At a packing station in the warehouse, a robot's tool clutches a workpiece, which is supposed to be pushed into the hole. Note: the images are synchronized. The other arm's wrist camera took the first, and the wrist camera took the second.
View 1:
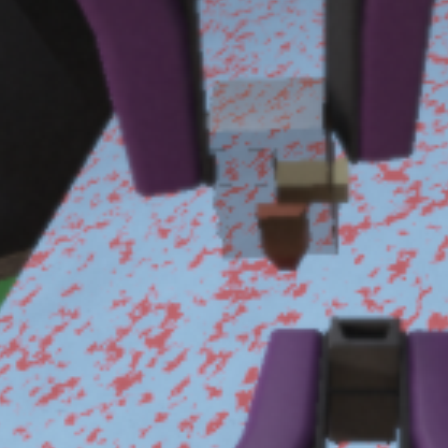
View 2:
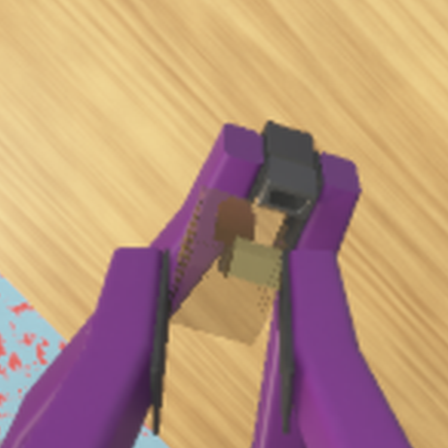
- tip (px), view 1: [288, 268]
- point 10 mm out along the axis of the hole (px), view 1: [366, 281]
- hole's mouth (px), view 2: [287, 201]

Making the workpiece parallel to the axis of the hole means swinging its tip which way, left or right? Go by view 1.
left
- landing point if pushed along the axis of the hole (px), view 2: [238, 172]
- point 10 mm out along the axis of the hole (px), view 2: [288, 233]
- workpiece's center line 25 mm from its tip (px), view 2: [225, 289]
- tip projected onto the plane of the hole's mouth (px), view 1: [290, 314]
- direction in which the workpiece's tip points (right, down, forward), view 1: [-0.02, 0.79, 0.61]
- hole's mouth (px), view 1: [365, 330]

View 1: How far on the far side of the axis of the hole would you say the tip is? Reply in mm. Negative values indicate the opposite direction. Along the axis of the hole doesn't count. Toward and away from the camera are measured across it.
+4.1

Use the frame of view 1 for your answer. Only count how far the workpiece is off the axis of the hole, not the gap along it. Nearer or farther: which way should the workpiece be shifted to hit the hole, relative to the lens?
Nearer
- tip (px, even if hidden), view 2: [237, 201]
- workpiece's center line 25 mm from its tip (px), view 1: [270, 129]
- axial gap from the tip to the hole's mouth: 9.5 mm
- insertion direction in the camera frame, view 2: [-0.07, -0.55, 0.83]

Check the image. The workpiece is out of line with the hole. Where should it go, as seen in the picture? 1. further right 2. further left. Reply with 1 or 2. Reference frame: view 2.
1

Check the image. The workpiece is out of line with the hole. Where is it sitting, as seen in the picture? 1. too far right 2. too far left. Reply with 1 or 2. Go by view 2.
2
